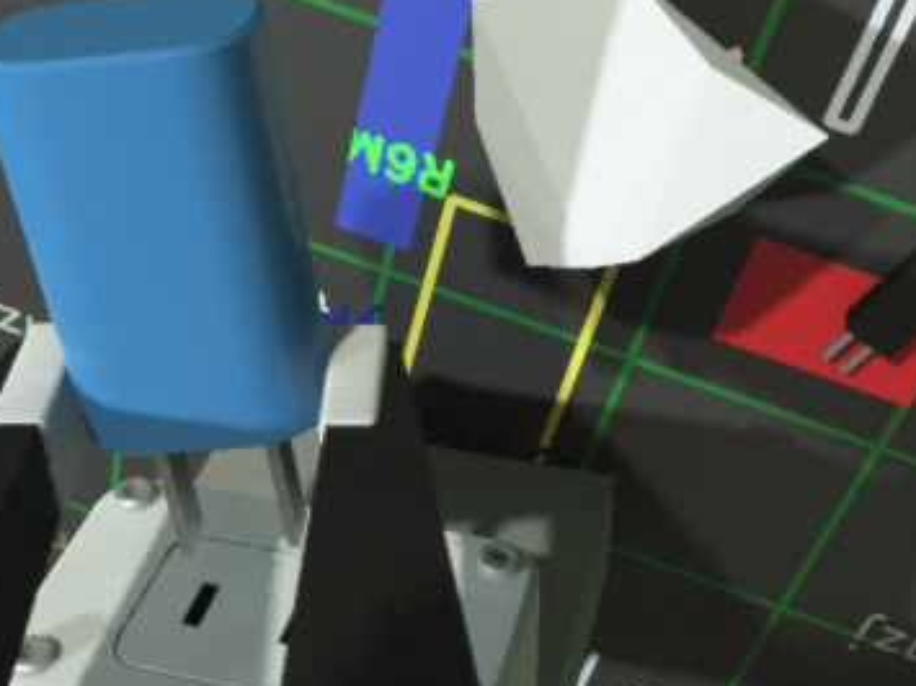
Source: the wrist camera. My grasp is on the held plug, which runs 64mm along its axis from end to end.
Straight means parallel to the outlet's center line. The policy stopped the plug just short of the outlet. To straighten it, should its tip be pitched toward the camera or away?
Its tip should be pitched away from the camera.

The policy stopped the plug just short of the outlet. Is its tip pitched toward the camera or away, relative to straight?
Its tip is pitched toward the camera.

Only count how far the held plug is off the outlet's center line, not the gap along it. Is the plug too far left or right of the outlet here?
right

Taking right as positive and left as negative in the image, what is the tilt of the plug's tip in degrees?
4°

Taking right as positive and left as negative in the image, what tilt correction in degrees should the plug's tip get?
-4°

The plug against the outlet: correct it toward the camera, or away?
toward the camera

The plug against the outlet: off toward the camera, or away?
away

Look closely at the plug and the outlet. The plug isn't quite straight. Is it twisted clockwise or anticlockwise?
anticlockwise
